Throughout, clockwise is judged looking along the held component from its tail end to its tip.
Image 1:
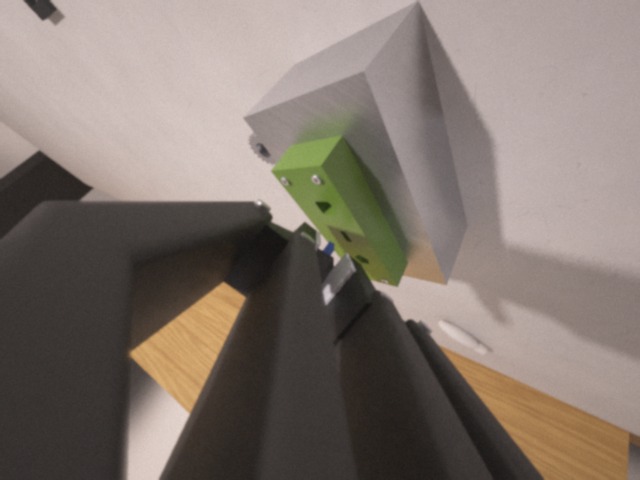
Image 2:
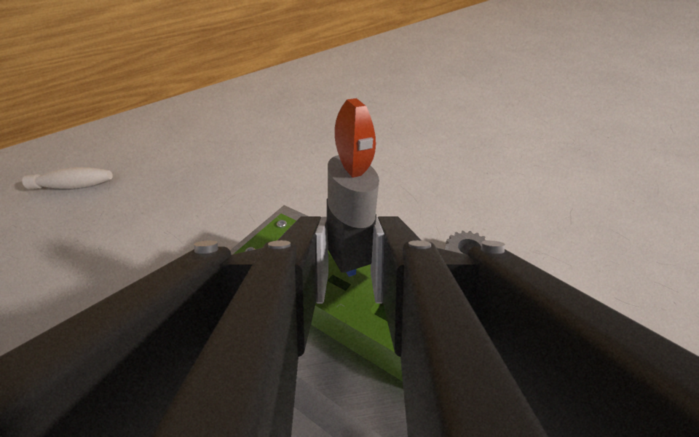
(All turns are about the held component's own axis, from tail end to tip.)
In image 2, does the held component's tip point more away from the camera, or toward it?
away
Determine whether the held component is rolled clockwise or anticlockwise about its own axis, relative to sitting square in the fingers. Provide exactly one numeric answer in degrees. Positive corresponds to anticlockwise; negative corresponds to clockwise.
24.8
